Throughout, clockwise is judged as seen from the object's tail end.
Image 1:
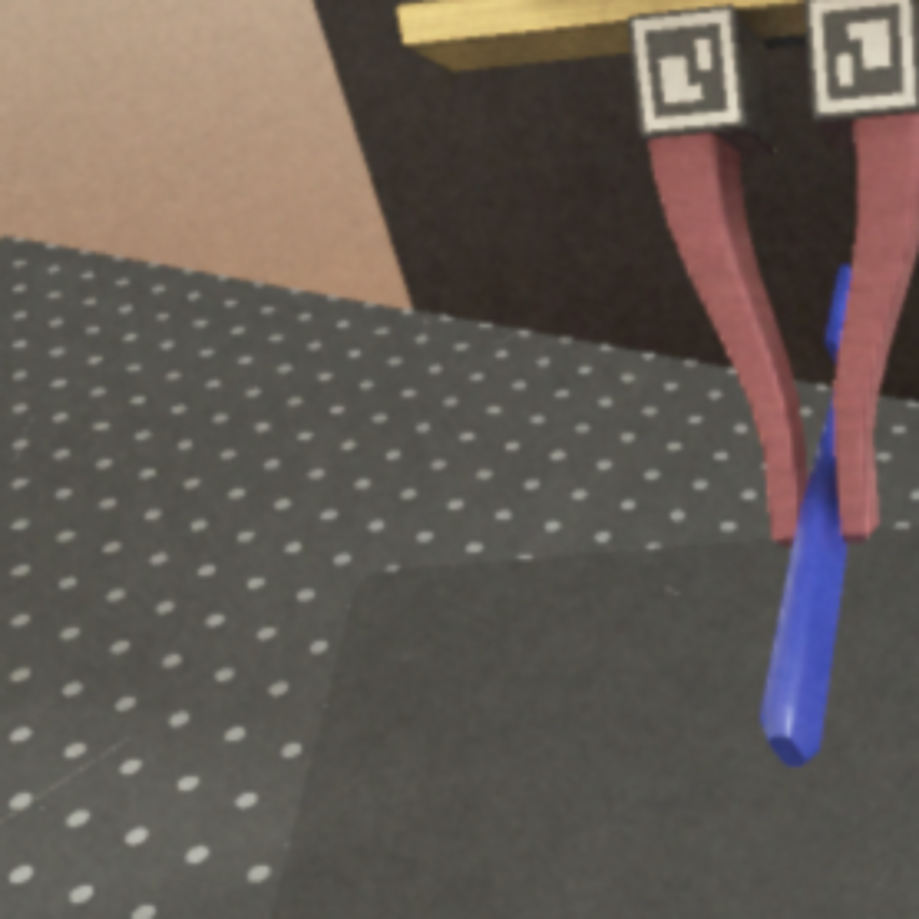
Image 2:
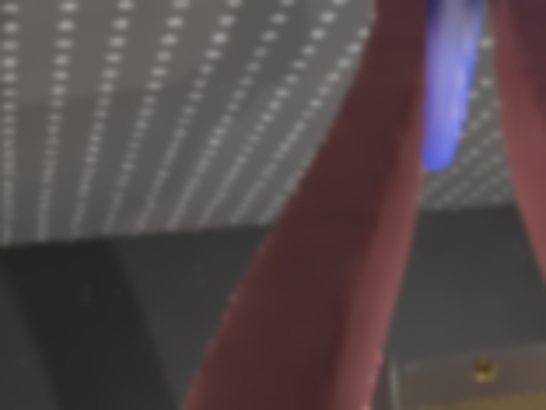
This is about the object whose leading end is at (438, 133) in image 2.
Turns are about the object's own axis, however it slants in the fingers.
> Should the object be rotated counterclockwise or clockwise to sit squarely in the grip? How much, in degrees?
Counterclockwise, 18°
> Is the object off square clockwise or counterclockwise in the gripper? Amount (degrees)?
Clockwise, 18°
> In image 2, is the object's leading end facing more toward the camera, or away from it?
Away
